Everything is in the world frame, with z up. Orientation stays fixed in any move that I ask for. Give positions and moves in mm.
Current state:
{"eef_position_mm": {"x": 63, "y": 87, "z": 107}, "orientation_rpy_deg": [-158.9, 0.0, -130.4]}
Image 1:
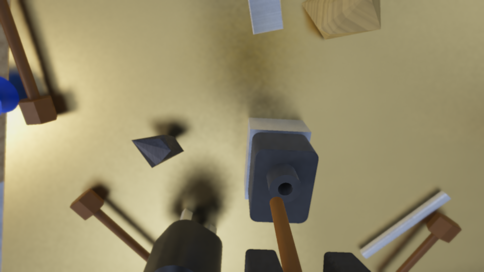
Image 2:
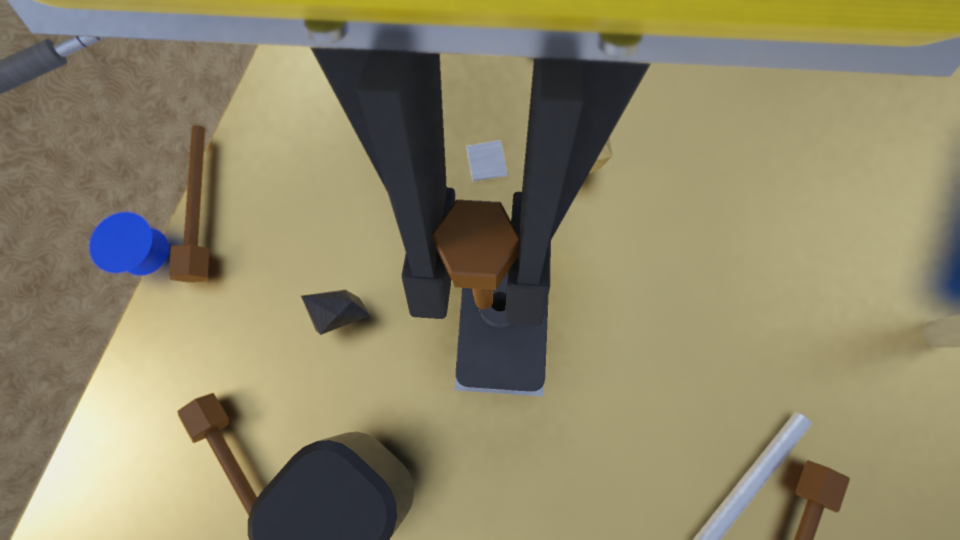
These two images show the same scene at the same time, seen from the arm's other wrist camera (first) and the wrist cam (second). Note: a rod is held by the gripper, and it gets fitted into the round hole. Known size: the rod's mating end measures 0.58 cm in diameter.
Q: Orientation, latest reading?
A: [-158.9, 0.0, -130.4]

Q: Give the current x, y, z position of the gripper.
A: {"x": 63, "y": 87, "z": 107}

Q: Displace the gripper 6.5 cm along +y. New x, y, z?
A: {"x": 63, "y": 152, "z": 107}
